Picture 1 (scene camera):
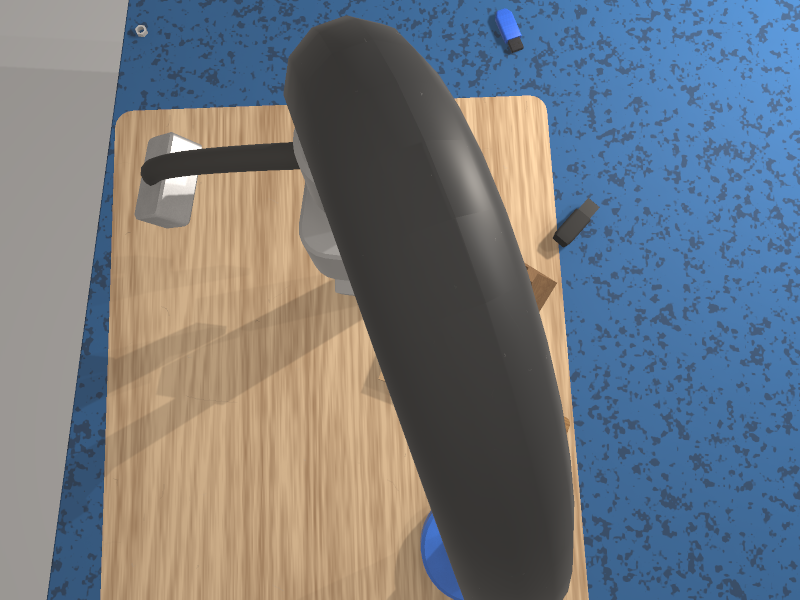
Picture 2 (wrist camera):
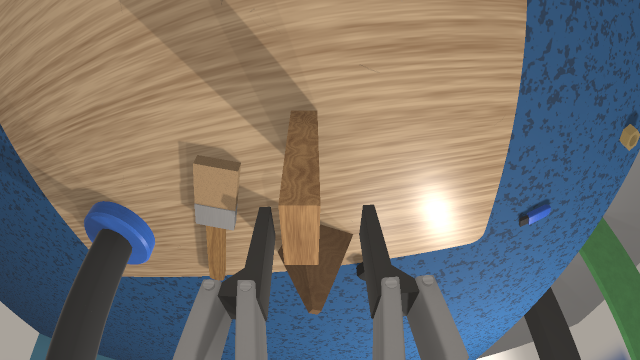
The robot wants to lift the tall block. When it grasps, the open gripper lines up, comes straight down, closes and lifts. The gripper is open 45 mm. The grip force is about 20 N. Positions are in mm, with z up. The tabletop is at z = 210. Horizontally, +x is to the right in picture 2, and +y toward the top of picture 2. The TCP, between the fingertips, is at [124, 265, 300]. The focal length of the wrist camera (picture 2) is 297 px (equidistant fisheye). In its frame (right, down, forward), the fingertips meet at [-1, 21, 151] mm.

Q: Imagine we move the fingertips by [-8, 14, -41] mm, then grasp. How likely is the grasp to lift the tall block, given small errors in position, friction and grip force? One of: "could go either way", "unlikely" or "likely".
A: likely

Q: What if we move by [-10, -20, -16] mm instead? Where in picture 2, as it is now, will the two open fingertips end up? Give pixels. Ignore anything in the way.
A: [263, 225] and [338, 224]

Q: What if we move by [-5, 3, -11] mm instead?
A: [265, 203] and [349, 202]

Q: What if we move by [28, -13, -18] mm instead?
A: [326, 213] and [400, 211]

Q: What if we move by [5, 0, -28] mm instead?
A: [286, 186] and [363, 185]

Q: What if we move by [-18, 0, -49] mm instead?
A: [253, 165] and [323, 164]

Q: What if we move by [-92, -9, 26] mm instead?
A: [114, 263] and [181, 270]

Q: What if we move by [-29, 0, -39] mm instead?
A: [233, 176] and [305, 174]

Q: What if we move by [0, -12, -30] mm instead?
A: [279, 200] and [353, 199]
